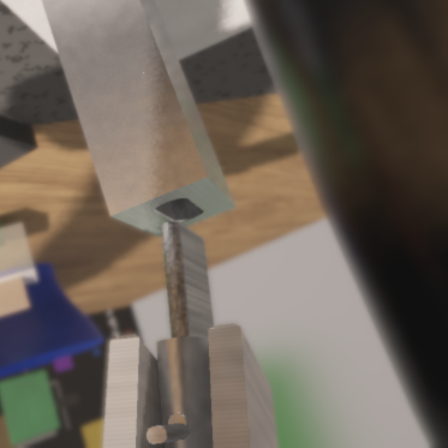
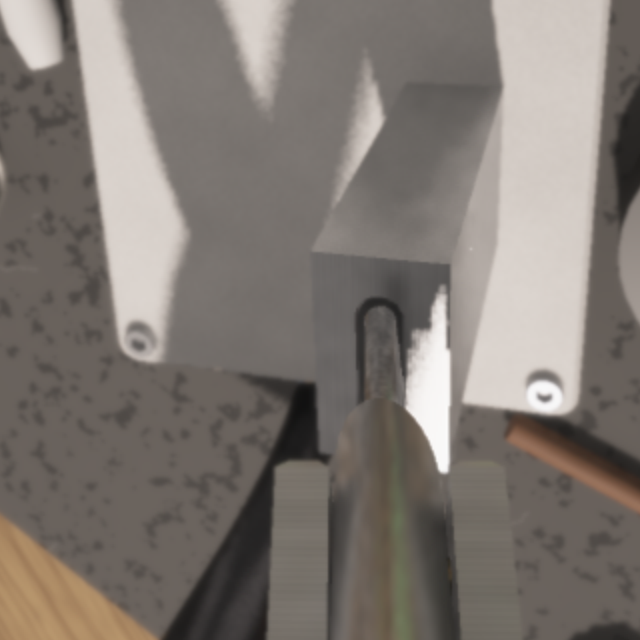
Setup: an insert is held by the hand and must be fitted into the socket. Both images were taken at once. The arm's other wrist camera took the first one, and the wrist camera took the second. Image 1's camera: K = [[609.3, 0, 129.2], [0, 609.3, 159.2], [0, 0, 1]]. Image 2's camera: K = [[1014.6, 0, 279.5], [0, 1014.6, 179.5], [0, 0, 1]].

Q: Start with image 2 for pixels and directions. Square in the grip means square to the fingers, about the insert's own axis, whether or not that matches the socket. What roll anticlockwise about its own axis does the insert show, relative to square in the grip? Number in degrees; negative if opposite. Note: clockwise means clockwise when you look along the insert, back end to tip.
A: +5
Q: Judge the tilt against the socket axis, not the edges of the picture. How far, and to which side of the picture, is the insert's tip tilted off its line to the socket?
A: 14° to the left
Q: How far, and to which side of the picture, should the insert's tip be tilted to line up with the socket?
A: 14° to the right
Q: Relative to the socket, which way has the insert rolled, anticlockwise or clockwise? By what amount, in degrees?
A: anticlockwise, 5°
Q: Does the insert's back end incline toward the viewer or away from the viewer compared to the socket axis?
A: away
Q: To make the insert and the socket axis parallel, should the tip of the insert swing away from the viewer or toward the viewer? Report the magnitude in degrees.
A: away, 3°
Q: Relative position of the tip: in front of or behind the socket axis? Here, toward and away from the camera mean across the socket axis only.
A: in front
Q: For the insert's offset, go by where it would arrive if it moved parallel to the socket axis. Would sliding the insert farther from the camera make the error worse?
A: No
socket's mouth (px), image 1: (180, 211)
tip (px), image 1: (183, 232)
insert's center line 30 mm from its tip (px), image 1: (204, 432)
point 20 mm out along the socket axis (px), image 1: (224, 334)
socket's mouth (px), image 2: (380, 364)
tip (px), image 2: (385, 359)
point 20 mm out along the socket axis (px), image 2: (337, 484)
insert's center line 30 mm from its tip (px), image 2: (392, 604)
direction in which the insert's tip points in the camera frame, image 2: [0.07, -0.52, 0.85]
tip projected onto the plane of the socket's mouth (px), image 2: (390, 344)
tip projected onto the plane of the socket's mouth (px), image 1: (177, 216)
